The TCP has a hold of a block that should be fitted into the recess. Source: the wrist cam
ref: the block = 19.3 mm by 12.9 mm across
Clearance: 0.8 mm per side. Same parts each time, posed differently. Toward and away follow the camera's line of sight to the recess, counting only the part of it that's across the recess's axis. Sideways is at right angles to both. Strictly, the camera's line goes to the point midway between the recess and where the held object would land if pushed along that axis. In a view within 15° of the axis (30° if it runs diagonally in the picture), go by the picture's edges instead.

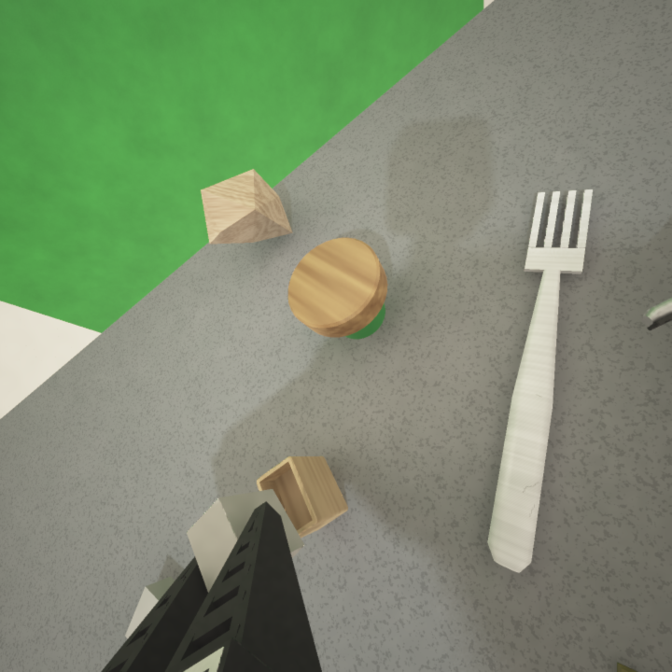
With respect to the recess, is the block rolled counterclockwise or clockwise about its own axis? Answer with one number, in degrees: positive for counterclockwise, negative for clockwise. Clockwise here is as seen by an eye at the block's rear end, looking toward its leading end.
11.1

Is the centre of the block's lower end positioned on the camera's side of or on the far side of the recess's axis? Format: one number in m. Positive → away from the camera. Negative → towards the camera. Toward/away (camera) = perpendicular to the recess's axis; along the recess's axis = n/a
-0.0007

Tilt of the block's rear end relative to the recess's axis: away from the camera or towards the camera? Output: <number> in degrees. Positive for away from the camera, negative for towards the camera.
0.0

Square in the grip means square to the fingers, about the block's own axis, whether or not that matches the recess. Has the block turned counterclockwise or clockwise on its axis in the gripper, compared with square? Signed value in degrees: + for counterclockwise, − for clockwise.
11.1

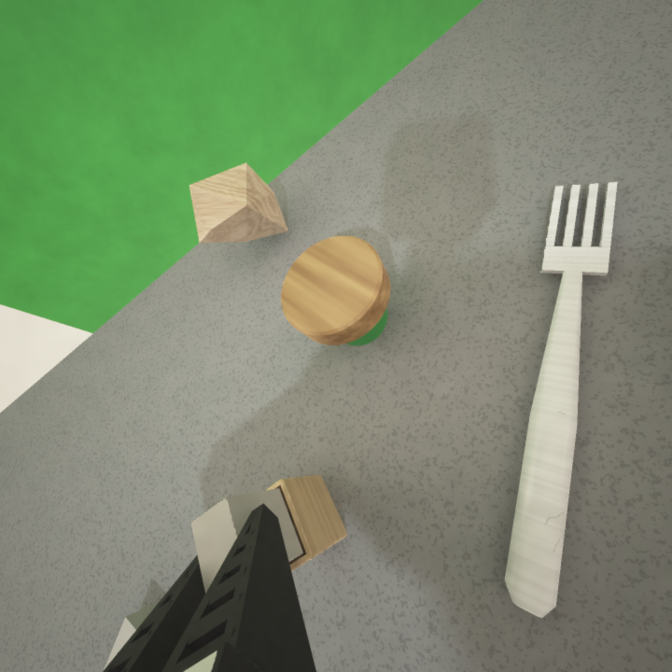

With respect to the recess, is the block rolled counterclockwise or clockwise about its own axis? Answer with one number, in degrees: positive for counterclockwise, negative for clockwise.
0.0

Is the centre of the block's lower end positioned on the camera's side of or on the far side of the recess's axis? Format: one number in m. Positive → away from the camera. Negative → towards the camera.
0.0000

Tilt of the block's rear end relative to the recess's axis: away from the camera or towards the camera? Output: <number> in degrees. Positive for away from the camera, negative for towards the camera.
0.0

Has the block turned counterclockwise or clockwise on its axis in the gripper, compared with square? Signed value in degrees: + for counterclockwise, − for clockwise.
0.0

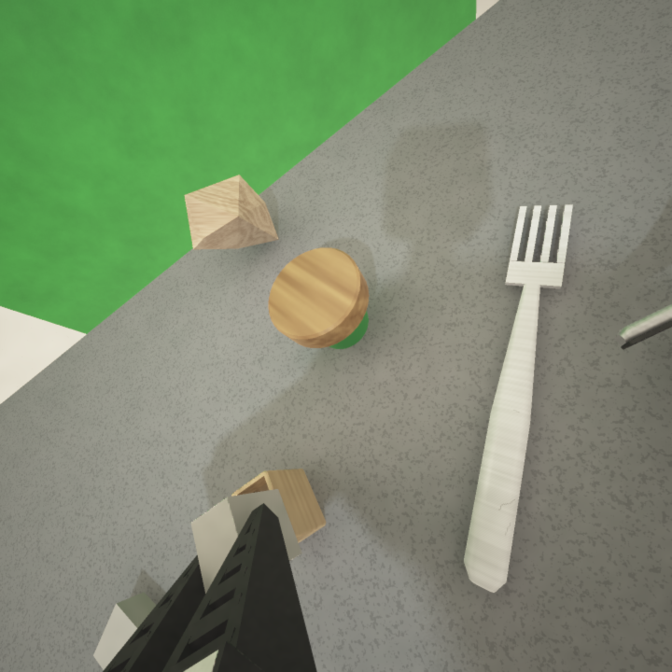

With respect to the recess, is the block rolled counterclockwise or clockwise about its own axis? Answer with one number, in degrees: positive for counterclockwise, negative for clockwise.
0.0

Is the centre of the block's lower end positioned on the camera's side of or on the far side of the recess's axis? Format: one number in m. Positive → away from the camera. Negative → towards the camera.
-0.0087

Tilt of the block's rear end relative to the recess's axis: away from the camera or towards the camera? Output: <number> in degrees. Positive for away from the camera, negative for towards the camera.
0.0

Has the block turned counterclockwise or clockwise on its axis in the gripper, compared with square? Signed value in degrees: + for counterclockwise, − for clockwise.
0.0

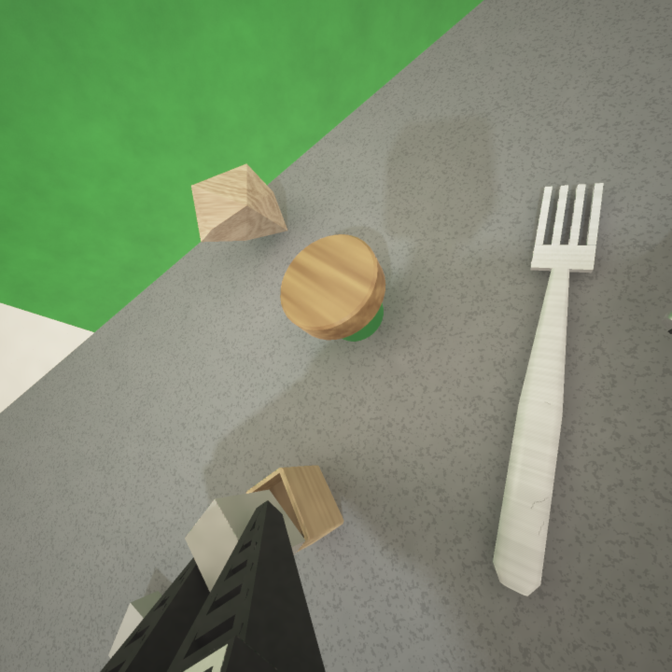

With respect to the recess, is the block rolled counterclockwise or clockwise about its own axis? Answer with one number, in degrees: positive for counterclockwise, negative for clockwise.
17.3

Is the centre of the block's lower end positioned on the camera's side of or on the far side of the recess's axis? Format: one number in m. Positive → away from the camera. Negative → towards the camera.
-0.0008

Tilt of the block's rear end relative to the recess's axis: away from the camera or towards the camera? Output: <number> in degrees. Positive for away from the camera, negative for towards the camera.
0.0

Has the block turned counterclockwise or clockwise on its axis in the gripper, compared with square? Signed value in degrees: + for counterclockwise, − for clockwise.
17.3

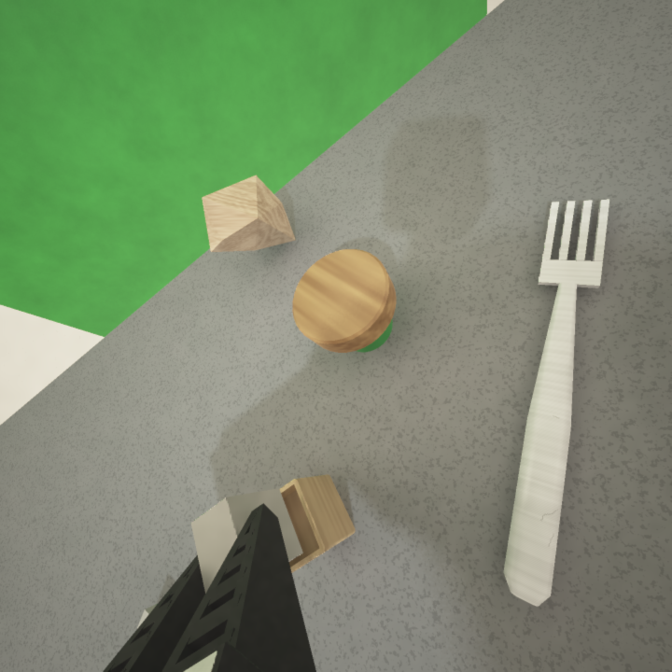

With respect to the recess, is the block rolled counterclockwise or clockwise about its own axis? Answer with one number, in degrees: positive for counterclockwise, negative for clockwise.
0.0

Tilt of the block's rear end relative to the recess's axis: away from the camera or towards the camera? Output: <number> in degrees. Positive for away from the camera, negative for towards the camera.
0.0

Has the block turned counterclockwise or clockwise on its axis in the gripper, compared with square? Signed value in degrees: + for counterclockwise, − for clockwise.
0.0

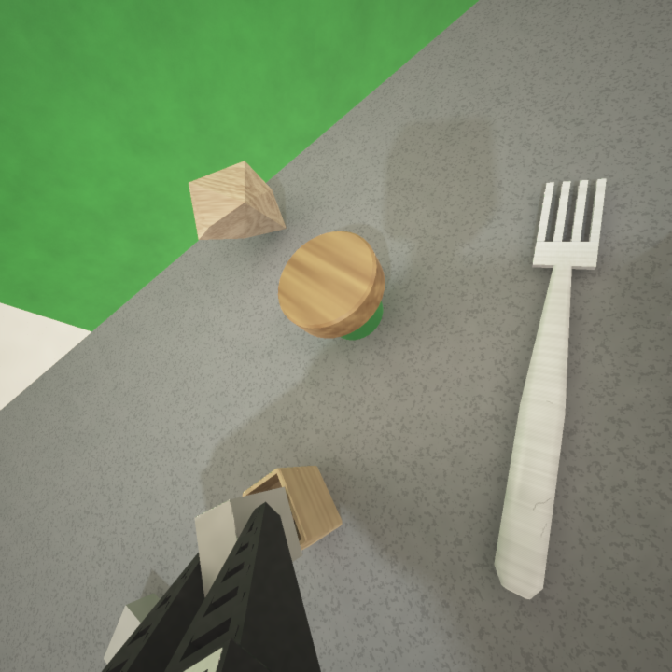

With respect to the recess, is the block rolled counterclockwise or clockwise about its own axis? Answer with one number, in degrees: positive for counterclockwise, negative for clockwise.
-8.2

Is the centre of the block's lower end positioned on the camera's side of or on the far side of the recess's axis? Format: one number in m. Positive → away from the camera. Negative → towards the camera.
-0.0019

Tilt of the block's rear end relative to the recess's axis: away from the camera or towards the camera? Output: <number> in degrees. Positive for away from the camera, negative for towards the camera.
2.0

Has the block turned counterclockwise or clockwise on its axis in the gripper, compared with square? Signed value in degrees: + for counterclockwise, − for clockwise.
-8.2

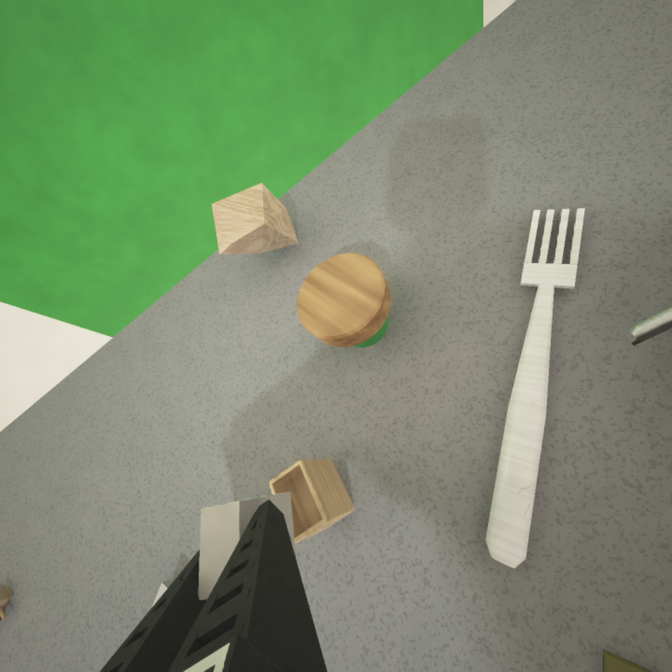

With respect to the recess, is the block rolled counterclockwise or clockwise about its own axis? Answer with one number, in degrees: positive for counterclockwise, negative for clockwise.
-20.7

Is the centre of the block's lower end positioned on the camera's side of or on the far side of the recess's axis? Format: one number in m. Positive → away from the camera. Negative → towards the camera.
-0.0024

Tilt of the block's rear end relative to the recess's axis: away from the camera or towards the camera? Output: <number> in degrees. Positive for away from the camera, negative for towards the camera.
0.0

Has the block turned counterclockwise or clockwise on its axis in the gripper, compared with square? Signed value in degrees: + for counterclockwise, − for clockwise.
-20.7

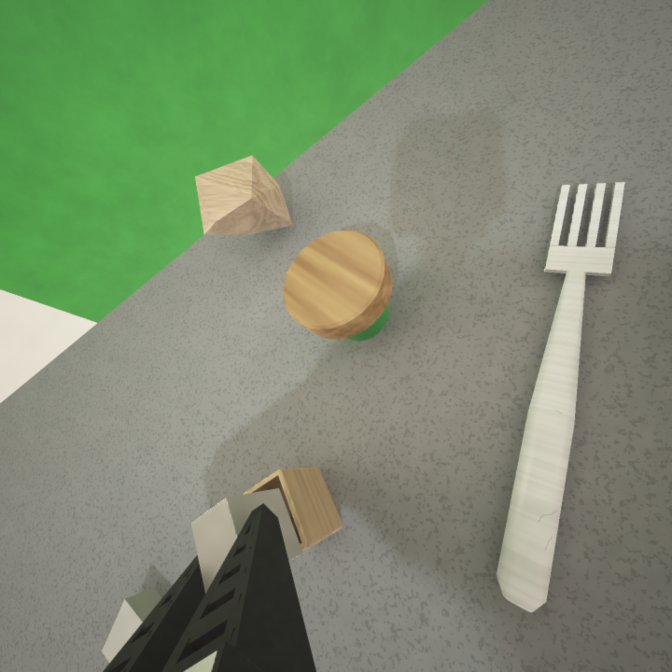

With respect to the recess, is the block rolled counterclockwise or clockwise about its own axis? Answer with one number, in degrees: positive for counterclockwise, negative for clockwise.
1.8

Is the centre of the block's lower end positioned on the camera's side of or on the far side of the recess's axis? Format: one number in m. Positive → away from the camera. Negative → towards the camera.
-0.0006

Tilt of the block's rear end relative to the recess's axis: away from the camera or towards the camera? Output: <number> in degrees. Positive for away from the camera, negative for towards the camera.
0.0

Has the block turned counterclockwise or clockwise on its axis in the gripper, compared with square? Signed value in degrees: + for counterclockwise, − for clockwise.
0.0
